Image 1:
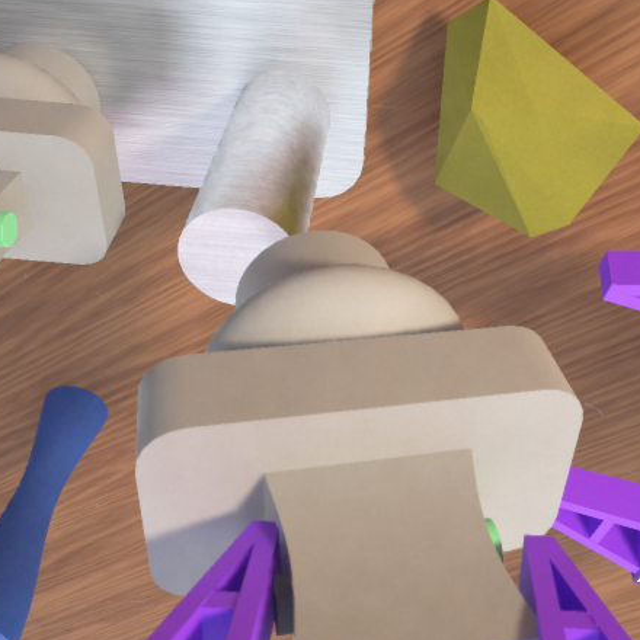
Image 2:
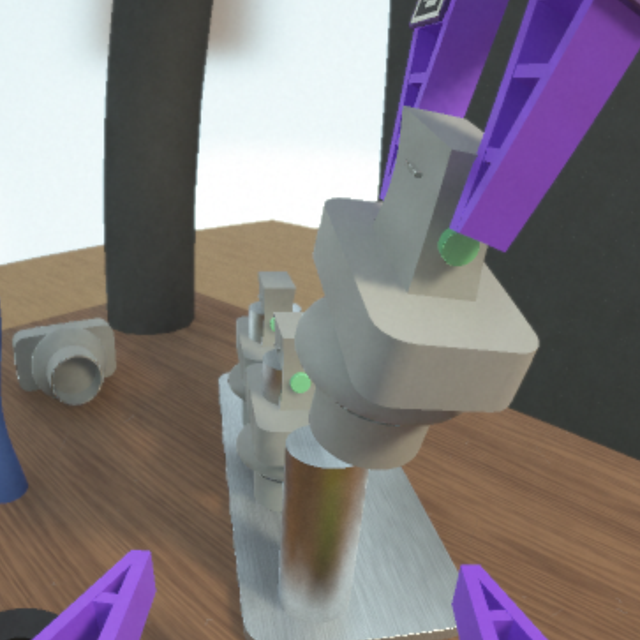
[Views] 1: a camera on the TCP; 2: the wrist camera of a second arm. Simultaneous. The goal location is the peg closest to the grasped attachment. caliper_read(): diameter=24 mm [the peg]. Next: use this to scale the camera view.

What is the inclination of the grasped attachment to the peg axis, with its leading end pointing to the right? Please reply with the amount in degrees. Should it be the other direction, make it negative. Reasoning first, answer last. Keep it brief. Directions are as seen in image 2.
Leading end at (365, 427)
50 mm back along its center line: (426, 244)
If it were straight, that would be at (387, 221)
The difference has a component of 37.0 px to the right
At about 4.86 px/mm, that's 37.0 / 4.86 = 7.6 mm
Its back end leans asin(7.6 / 50) = 9° that way, so its leading end points to the left
=> -9
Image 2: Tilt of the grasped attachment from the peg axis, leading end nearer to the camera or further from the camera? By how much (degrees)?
Further, 13°
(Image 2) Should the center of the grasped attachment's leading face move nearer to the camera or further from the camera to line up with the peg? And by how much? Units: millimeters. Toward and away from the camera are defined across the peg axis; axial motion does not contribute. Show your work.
Image 2: leading end at (365, 427), peg at (328, 444)
Image 1: leading end at (315, 297), peg at (238, 259)
Let g be the gap along the axis, d the offset away from image 2's camera, and s the offset to the right in image 2
s ≈ 9.0 mm
In image 2 it looks 5.0 mm out along the axis: 0.86 g + 0.51 d - 0.02 s = 5.0
In image 1 it looks 14.9 mm across the axis (right is positive): -1.0 d + 0.01 s = 14.9
Solving: g = 14.8 mm, d = -14.8 mm
=> Further, 14.8 mm
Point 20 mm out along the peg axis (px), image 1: (217, 328)
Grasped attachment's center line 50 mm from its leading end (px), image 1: (373, 519)
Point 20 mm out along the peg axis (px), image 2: (334, 379)
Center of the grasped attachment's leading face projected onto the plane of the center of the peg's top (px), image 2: (359, 477)
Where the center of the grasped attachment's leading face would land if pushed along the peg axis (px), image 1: (324, 248)
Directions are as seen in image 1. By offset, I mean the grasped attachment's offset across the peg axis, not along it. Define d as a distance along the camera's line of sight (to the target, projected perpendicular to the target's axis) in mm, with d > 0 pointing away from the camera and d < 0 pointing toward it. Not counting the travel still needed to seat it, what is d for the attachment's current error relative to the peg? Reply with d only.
-7.8
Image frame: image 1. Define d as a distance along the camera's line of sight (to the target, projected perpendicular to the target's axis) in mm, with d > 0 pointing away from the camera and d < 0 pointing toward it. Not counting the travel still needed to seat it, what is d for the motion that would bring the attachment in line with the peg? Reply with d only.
7.8
